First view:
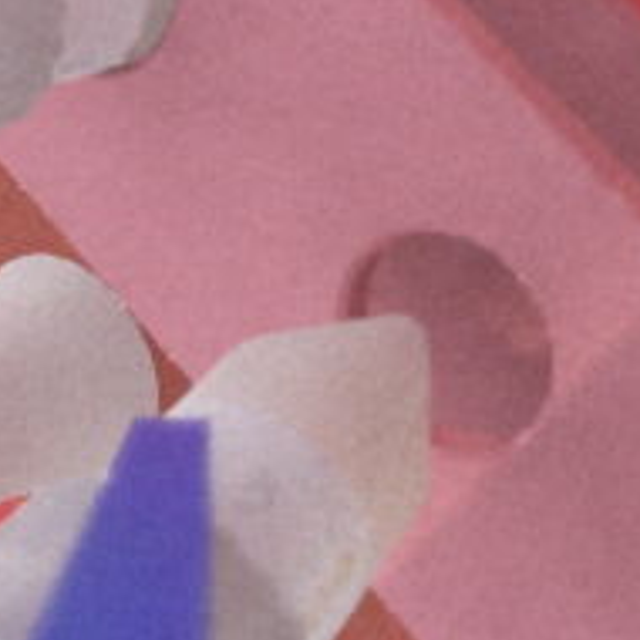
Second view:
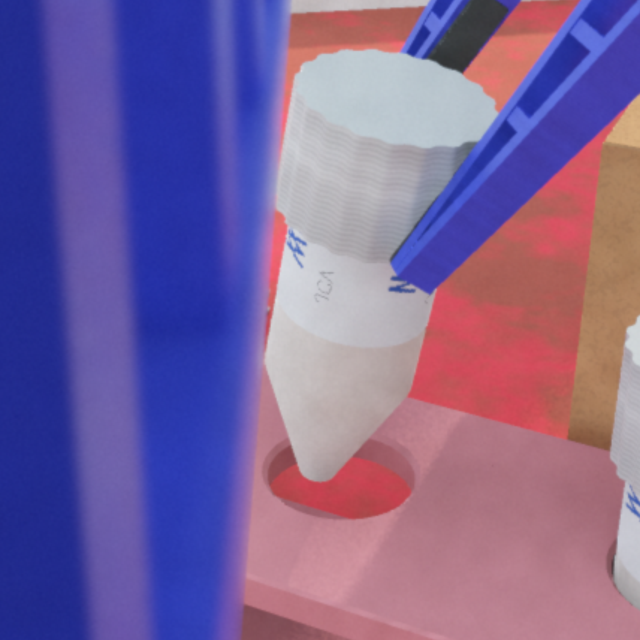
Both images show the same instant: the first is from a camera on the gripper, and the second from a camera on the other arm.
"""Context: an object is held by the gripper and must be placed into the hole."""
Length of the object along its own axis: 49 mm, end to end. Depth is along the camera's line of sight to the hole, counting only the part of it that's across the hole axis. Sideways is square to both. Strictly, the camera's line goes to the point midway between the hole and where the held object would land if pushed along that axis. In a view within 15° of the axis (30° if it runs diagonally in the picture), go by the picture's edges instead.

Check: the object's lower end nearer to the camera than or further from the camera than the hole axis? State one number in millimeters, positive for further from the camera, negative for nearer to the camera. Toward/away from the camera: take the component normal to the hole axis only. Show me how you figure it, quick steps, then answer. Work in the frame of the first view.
The first view: leading end at (403, 339), hole at (441, 346)
The second view: leading end at (317, 469), hole at (341, 471)
Let g be the gap along the axis, d the offset away from the first view's camera, and s the offset downward in the first view
s ≈ -2.0 mm
In the first view it looks 2.0 mm out along the axis: 0.59 g + 0.81 d + 0.01 s = 2.0
In the second view it looks 0.0 mm out along the axis: 0.82 g - 0.48 d - 0.31 s = 0.0
Solving: g = 0.5 mm, d = 2.1 mm
So: 2.1

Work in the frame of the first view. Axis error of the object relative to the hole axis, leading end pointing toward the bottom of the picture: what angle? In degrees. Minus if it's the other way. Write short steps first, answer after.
Leading end at (403, 339)
20 mm back along its center line: (279, 483)
If it were straight, that would be at (248, 441)
The difference has a component of 52.4 px toward the bottom of the picture
At about 15.59 px/mm, that's 52.4 / 15.59 = 3.4 mm
Its tail end leans asin(3.4 / 20) = 10° that way, so its leading end points toward the top of the picture
So: -10
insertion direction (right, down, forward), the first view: [0.57, -0.28, 0.77]
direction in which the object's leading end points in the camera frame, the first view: [0.47, -0.41, 0.78]
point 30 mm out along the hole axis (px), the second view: (351, 241)
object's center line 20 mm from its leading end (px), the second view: (347, 331)
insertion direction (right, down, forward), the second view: [-0.04, 0.90, 0.43]
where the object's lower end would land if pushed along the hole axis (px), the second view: (317, 473)
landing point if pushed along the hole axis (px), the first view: (406, 337)
